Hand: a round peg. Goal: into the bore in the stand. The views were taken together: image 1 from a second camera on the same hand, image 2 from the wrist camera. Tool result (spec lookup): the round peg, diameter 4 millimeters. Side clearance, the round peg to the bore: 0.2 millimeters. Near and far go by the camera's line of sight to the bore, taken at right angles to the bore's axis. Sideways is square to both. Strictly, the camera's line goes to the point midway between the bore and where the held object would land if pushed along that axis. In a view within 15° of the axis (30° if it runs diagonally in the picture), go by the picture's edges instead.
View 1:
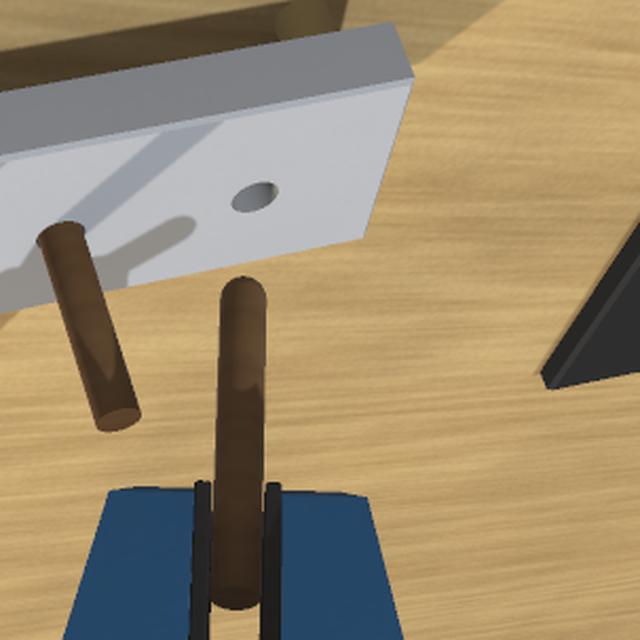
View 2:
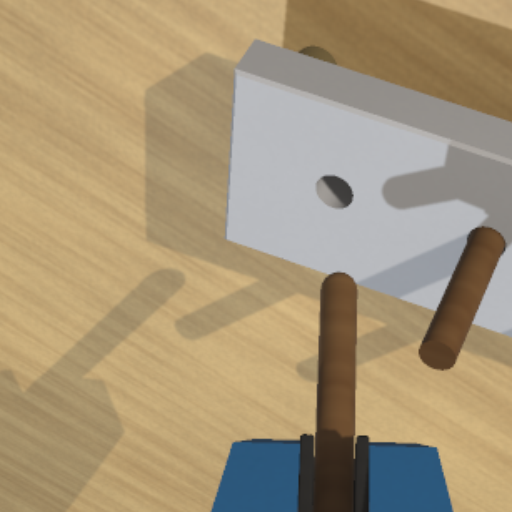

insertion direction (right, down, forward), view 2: [0.33, -0.76, 0.56]
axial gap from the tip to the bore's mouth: 10 mm
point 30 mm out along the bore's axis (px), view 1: (360,490)
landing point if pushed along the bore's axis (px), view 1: (211,189)
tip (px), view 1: (243,281)
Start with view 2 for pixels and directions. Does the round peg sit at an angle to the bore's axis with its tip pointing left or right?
left
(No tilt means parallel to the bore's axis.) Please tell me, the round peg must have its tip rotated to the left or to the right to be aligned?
To the right.
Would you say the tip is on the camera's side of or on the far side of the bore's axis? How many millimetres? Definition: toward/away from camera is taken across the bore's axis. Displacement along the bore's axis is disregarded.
far side, 1 mm
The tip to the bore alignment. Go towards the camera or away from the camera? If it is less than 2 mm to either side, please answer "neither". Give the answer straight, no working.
neither
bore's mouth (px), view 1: (255,197)
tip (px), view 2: (339,276)
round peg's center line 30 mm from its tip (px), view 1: (235,584)
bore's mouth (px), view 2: (334,192)
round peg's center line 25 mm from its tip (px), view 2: (334,472)
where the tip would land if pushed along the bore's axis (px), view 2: (367,222)
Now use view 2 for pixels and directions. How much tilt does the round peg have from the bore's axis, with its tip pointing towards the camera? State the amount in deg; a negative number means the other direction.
2
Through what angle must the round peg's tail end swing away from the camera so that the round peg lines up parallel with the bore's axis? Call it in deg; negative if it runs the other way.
-2
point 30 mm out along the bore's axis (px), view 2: (232,373)
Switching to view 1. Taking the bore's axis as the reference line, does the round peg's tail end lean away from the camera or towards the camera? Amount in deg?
towards, 13 deg
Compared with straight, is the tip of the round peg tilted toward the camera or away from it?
The tip is tilted 13° away from the camera.
